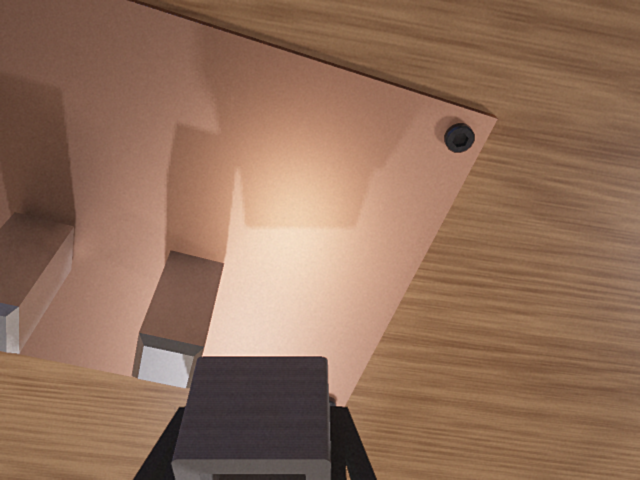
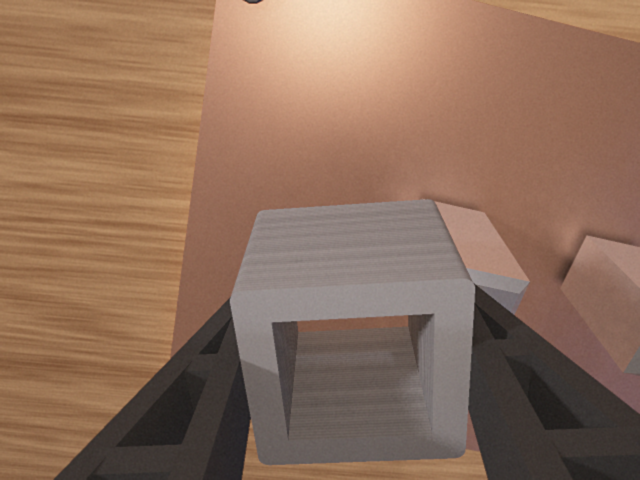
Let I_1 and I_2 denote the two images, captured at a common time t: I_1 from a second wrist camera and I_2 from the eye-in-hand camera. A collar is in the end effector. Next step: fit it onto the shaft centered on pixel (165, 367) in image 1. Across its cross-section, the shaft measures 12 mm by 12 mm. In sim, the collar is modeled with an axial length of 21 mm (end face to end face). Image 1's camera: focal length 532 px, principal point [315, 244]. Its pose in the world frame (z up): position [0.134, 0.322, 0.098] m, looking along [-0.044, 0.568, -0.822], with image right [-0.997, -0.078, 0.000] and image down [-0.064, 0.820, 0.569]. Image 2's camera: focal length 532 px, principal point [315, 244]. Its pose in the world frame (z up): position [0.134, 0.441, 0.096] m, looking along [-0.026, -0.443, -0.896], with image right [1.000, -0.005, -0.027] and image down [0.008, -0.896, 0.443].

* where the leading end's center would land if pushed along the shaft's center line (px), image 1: [266, 393]

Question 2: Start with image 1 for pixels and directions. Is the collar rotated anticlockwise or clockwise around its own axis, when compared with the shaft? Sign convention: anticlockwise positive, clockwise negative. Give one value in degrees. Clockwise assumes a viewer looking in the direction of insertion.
17

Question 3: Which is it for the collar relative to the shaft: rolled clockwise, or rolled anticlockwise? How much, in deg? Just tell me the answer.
anticlockwise, 17°
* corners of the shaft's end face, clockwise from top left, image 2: [459, 280], [519, 293], [496, 343], [438, 331]
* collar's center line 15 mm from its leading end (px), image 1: [258, 470]
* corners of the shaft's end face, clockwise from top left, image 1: [143, 346], [193, 356], [185, 388], [137, 378]
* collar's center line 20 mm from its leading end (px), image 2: [355, 377]
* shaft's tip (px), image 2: [478, 313]
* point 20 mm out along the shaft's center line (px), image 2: [522, 413]
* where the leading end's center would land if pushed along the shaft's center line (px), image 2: [349, 277]

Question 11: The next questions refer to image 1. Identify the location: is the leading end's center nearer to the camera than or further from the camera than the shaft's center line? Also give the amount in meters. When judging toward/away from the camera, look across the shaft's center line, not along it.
further, 0.0027 m
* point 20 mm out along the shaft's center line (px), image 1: [135, 466]
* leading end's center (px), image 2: [350, 281]
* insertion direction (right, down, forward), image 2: [0.03, -0.44, 0.90]
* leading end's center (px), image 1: [265, 398]
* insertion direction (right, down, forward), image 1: [0.00, -0.57, 0.82]

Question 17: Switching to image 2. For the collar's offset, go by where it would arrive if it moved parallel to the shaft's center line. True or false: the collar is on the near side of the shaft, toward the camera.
True

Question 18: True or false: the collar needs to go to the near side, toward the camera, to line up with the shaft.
False
